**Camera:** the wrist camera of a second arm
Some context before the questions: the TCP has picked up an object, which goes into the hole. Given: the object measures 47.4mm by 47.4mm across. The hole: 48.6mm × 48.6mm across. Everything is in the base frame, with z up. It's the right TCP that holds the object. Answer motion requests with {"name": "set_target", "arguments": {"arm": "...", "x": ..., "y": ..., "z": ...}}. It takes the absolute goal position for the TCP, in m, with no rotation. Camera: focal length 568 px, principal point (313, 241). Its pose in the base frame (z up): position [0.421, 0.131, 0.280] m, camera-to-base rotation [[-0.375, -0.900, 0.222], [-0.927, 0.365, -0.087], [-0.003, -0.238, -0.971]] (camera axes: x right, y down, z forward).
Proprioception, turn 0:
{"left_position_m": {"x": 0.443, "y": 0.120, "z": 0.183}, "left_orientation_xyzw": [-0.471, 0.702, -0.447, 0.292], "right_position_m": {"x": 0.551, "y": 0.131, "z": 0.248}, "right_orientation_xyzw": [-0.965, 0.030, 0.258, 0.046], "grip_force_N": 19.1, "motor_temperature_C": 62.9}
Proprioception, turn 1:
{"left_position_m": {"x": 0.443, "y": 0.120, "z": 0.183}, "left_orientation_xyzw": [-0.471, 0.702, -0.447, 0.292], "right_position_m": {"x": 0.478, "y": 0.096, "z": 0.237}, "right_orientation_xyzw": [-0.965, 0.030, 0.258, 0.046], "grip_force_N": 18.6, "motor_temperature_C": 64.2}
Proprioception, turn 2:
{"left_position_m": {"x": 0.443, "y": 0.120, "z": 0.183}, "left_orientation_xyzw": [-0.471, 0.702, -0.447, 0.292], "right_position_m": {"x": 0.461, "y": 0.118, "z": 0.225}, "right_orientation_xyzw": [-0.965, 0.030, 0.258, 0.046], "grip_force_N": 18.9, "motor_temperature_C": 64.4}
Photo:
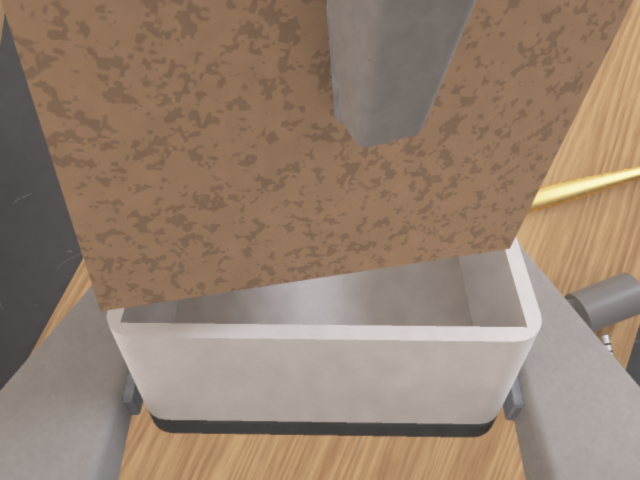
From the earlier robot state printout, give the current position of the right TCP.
{"x": 0.461, "y": 0.118, "z": 0.225}

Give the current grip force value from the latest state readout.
18.9 N
